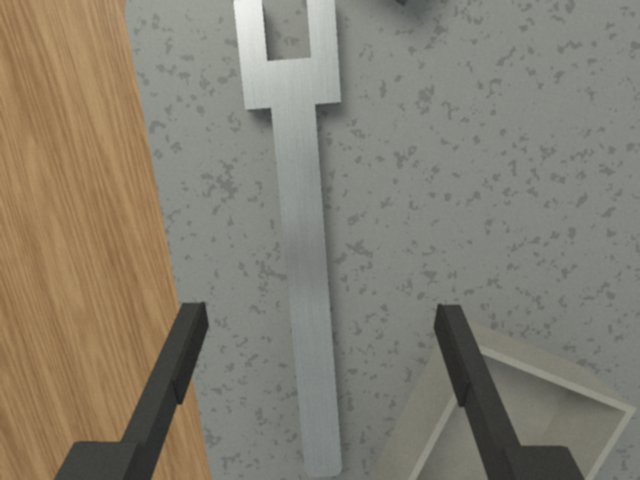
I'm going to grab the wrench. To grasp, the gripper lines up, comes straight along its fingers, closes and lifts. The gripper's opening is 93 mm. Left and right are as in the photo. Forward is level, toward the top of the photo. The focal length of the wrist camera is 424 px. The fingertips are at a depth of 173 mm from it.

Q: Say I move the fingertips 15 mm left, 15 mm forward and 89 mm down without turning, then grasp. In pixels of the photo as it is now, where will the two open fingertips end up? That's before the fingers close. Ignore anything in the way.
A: (220, 237) and (373, 238)

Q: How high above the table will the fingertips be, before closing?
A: 10 mm

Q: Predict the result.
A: It's held firmly, and lifts cleanly.
